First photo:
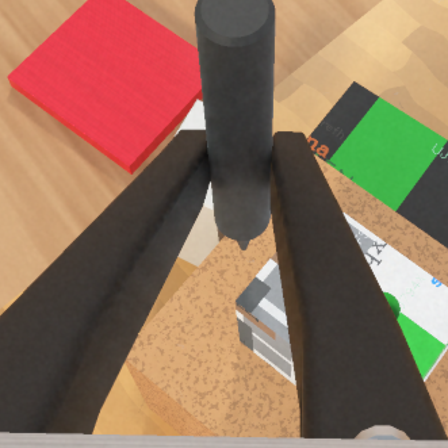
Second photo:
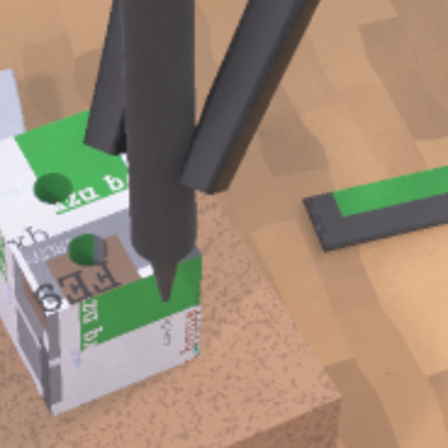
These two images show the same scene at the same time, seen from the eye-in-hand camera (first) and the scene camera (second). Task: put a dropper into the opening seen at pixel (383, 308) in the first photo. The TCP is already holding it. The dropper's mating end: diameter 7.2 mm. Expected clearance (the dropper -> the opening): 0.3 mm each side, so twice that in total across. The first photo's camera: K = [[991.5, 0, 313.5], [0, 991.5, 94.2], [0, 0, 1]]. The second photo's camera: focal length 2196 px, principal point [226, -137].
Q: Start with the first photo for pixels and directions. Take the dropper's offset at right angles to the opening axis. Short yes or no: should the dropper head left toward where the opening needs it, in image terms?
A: No

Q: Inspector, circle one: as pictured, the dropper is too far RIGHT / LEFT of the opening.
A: Left

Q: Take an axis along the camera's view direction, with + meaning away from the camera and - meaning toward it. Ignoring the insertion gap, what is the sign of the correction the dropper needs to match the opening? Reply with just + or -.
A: -

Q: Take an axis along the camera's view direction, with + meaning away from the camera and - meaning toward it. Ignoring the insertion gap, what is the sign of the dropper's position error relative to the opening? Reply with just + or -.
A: +

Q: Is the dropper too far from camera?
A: Yes
